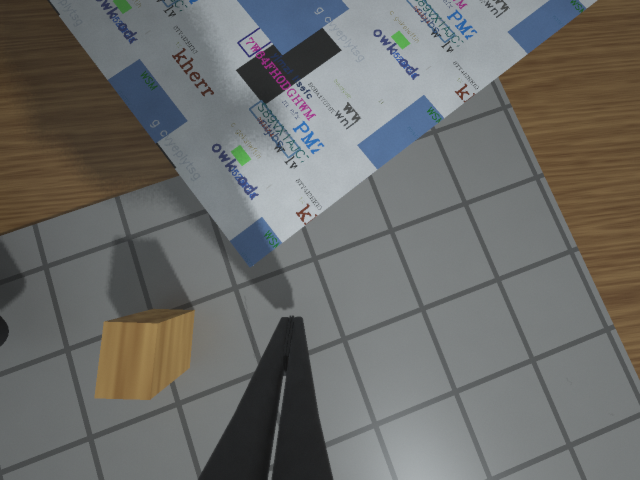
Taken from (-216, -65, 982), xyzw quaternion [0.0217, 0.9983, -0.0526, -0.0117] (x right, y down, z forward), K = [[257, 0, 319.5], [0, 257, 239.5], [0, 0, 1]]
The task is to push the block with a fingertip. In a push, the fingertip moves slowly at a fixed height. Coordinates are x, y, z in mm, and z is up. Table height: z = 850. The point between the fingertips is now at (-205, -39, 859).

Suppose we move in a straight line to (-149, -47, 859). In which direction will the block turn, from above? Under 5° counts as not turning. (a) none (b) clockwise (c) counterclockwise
c

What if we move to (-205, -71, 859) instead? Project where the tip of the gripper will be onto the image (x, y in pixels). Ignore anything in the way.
(290, 254)

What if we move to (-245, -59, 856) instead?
(372, 276)

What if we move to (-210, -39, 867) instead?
(303, 326)

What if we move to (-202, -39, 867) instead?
(285, 327)
